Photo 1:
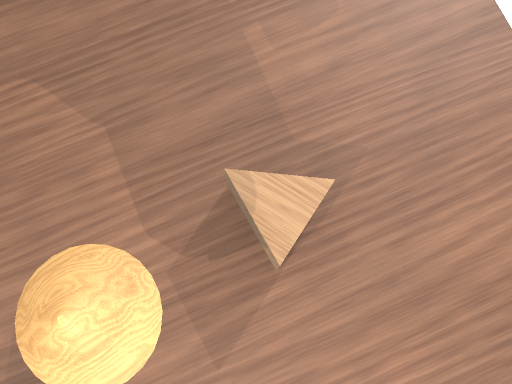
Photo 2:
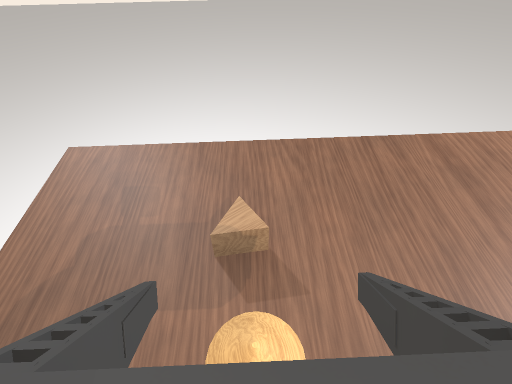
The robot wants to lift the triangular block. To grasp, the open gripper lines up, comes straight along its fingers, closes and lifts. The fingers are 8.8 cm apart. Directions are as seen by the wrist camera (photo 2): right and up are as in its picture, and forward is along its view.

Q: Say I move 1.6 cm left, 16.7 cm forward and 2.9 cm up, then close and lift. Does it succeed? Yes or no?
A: No

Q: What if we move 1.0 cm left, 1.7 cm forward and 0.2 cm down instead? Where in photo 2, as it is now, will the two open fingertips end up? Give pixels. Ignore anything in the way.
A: (149, 285) and (326, 278)

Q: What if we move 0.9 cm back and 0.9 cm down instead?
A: (149, 323) and (365, 314)

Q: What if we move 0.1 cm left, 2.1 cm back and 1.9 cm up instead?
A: (136, 261) and (376, 252)
